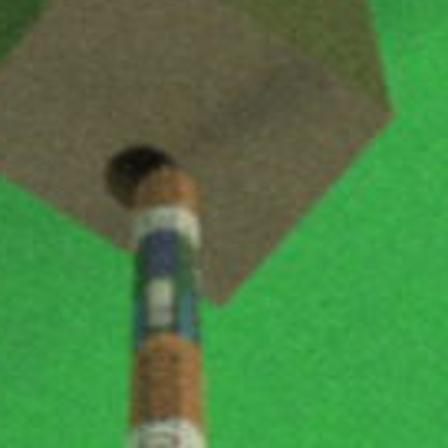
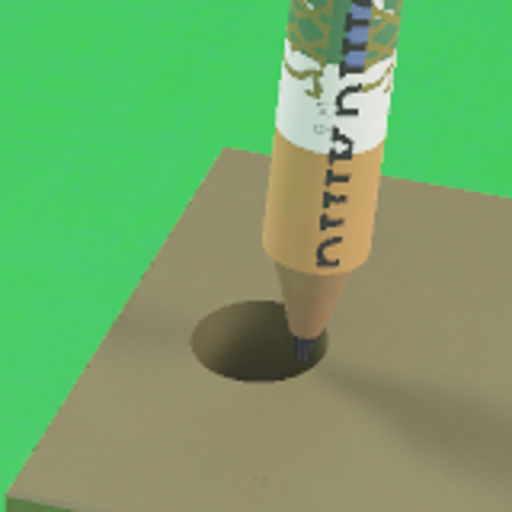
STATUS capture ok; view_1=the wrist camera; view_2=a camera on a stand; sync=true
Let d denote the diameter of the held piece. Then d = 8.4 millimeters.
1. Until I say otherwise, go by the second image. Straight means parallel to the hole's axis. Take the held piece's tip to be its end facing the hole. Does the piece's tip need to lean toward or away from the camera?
It needs to lean away from the camera.
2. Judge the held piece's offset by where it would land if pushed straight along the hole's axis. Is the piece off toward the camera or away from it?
toward
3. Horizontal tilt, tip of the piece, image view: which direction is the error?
Left
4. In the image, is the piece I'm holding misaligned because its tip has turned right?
No
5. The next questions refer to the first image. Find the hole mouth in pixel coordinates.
[141, 178]
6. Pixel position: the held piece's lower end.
[166, 165]
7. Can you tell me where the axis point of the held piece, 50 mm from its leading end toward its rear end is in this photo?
[165, 340]
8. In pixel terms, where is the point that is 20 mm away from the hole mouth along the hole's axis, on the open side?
[140, 252]
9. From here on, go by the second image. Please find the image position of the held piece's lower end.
[302, 357]
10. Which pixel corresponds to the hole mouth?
[259, 340]
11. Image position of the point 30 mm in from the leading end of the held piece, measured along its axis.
[343, 24]
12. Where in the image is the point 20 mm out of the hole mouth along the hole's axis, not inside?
[263, 127]
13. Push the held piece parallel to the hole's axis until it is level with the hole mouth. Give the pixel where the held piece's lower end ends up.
[301, 361]
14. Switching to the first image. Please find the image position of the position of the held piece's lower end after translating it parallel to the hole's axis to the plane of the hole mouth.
[166, 164]
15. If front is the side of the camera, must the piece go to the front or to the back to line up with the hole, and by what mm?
To the back, 2 mm.
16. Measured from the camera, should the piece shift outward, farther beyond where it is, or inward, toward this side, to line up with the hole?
Outward
